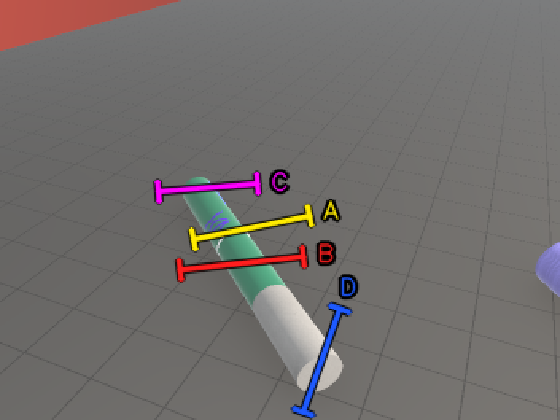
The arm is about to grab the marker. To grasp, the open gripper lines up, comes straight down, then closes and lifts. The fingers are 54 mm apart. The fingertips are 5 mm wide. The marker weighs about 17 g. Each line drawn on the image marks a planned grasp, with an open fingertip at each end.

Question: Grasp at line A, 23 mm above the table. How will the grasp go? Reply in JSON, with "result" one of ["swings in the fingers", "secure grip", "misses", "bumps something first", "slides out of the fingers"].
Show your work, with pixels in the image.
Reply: Open fingertips: (193, 239) and (309, 215)
Way in: clear.
Between the pads: nothing. They close 6 mm short of it.
Answer: {"result": "misses"}
